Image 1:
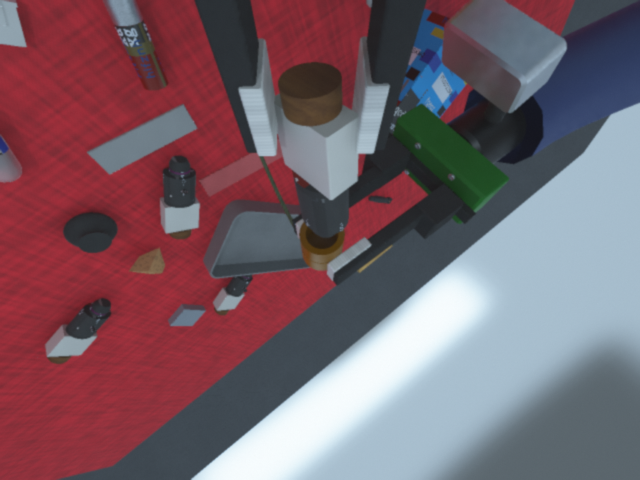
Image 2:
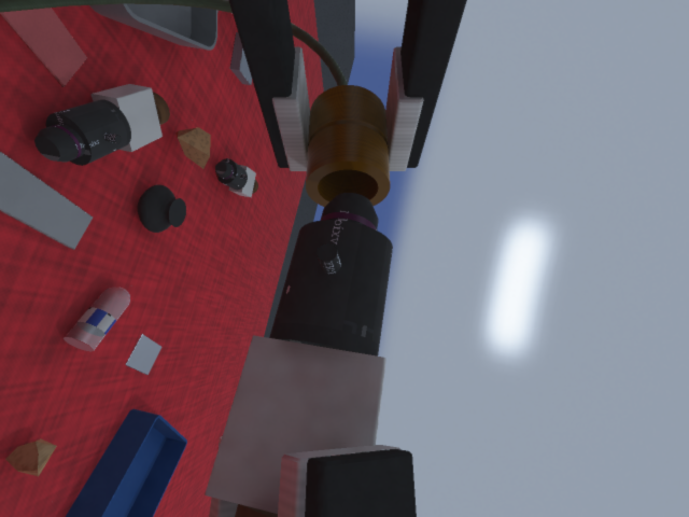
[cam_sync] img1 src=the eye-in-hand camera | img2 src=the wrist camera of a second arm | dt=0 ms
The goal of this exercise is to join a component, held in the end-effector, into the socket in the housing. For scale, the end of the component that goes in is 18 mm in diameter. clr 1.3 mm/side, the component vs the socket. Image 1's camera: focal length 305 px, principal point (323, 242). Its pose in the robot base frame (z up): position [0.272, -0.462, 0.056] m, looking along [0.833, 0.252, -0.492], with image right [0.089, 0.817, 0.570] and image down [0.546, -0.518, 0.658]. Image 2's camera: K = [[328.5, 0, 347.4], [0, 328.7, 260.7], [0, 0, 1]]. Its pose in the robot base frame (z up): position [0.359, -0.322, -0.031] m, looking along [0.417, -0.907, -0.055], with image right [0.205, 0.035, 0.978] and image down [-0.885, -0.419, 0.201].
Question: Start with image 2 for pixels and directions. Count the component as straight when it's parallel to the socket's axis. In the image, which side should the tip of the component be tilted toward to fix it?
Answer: Left
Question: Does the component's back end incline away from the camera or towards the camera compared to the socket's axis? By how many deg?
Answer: towards, 2.4 degrees
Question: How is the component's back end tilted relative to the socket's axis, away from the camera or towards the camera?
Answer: towards
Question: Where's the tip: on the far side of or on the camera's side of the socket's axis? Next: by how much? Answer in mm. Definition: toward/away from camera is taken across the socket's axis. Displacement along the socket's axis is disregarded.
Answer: camera's side, 2.1 mm
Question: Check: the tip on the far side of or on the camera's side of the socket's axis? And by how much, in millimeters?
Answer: camera's side, 2.1 mm
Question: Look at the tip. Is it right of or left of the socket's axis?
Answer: right
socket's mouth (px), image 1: (322, 233)
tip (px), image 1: (326, 228)
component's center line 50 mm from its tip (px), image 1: (319, 166)
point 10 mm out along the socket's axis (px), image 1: (321, 226)
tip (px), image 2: (352, 205)
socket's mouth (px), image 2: (347, 189)
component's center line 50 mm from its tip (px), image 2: (319, 363)
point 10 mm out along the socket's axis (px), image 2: (347, 214)
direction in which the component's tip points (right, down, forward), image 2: [0.18, -0.89, 0.42]
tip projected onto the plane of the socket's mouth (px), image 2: (352, 185)
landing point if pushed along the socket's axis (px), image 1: (326, 233)
